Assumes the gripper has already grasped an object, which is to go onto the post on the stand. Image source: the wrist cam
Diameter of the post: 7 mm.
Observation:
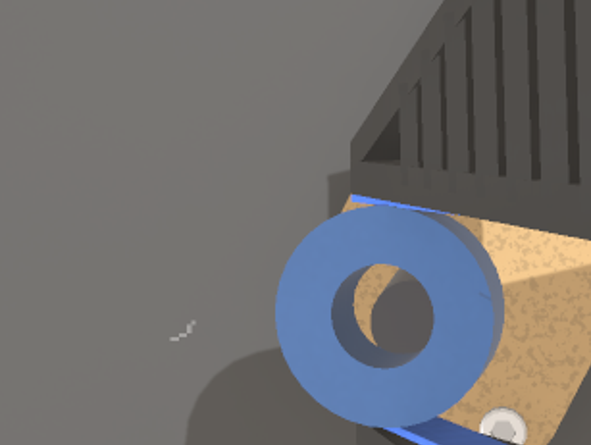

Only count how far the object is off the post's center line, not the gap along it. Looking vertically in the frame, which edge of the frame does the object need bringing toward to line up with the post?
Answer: The bottom edge

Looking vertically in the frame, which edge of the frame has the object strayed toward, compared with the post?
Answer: The top edge

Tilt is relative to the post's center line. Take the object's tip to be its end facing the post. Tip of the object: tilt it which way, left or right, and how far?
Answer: 5° to the left

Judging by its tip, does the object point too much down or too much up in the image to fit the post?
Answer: down
